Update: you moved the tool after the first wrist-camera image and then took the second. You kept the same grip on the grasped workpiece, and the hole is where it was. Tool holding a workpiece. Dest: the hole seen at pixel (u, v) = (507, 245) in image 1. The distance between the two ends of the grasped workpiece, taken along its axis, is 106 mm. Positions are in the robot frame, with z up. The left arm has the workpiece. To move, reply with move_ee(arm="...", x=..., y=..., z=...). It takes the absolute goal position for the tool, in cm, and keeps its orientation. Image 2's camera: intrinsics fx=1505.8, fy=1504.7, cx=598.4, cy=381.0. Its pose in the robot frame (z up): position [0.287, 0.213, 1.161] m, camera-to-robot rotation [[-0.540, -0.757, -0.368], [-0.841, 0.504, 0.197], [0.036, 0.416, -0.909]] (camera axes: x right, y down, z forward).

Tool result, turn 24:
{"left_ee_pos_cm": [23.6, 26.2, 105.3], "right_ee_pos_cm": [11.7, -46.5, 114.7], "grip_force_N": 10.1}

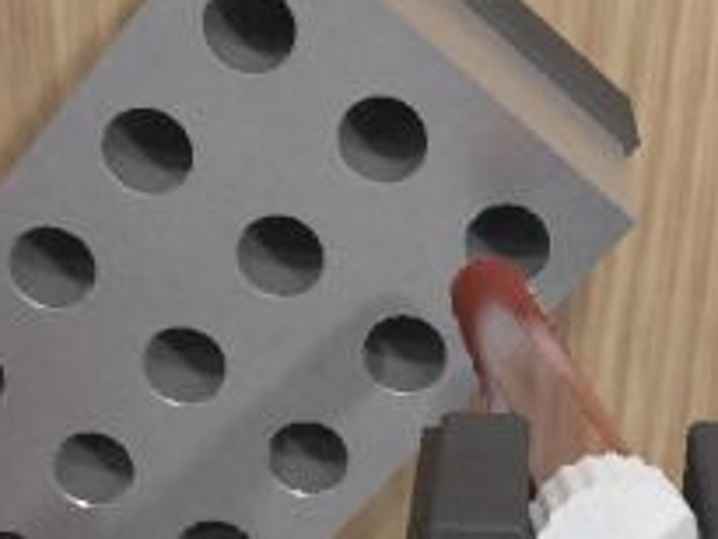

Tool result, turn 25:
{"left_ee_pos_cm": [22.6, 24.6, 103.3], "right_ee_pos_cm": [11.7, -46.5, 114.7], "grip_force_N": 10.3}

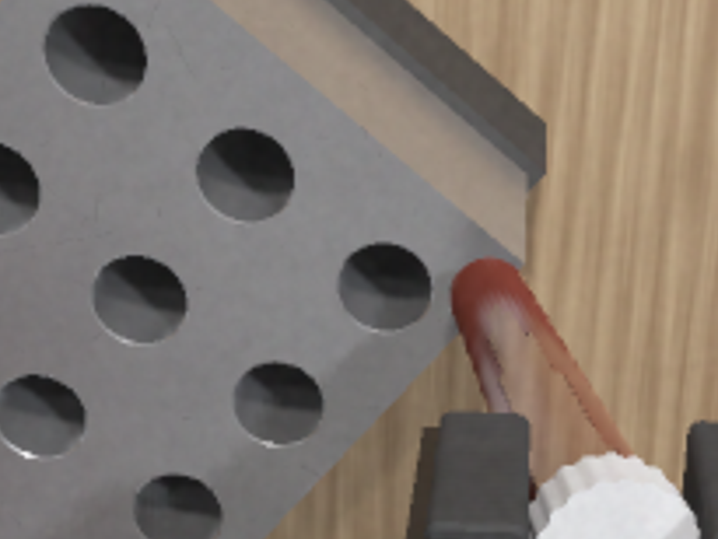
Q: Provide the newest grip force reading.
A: 10.3 N
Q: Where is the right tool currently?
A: [11.7, -46.5, 114.7]
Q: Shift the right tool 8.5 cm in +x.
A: move_ee(arm="right", x=20.2, y=-46.5, z=114.7)
